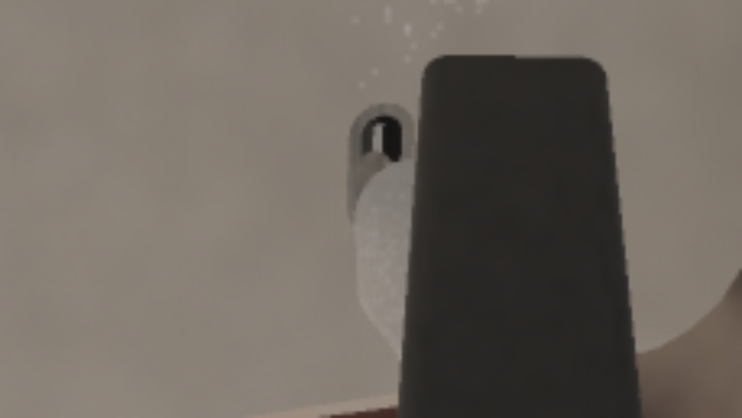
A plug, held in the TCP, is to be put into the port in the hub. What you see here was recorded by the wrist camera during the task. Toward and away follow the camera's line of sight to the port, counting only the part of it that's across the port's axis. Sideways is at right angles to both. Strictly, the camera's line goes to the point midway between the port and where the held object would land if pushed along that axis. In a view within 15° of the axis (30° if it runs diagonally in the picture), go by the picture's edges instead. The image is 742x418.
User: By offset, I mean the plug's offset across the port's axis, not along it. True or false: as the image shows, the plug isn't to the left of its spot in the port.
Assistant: False
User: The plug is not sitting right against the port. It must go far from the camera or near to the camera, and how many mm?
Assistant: Far from the camera, by 2.0 mm.
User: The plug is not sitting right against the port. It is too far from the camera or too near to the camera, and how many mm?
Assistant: Too near to the camera, by 2.0 mm.
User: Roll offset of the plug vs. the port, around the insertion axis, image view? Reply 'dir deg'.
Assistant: ccw 4
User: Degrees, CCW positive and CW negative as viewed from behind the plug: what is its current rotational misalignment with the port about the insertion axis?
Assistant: 4°
